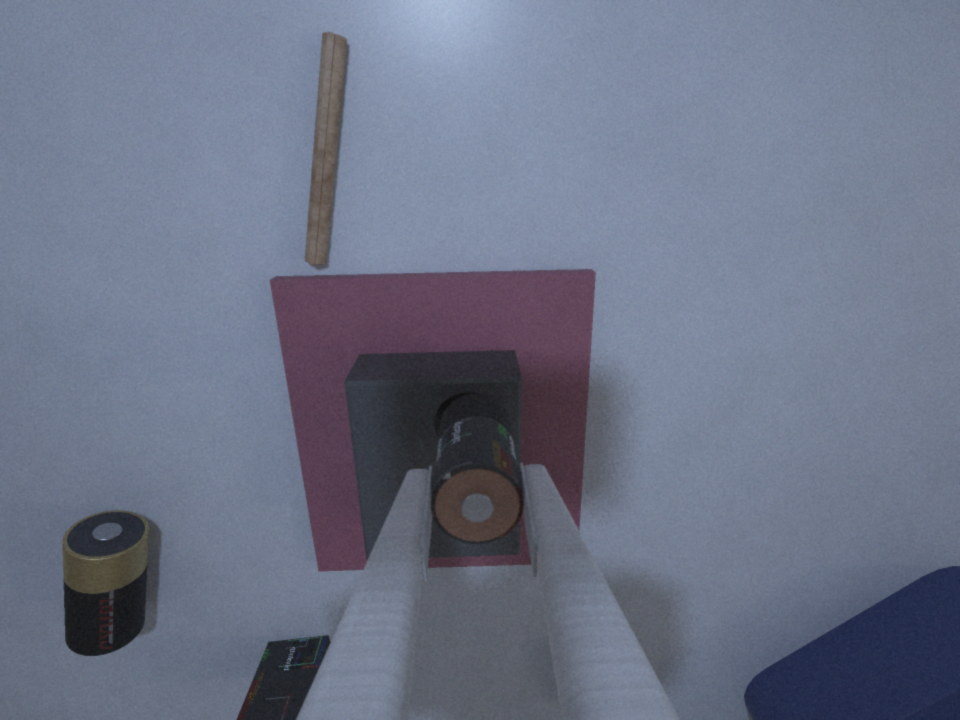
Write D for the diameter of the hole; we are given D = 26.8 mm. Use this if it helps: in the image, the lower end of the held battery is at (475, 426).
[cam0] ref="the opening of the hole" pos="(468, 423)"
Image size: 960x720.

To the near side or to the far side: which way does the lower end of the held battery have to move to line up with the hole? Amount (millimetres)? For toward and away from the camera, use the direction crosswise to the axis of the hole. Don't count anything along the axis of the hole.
Far side, 4.3 mm
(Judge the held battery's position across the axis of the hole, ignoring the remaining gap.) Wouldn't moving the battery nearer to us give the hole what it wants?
No
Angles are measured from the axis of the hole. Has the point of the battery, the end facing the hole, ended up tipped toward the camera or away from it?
Away from it
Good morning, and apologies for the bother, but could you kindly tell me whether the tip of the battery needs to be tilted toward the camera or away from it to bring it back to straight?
Toward
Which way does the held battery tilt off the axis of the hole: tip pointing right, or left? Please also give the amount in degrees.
0°
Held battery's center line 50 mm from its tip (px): (477, 506)
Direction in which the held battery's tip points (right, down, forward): [-0.02, -0.32, 0.95]
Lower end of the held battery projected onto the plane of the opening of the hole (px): (475, 413)
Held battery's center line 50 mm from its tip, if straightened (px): (478, 512)
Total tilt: 2°
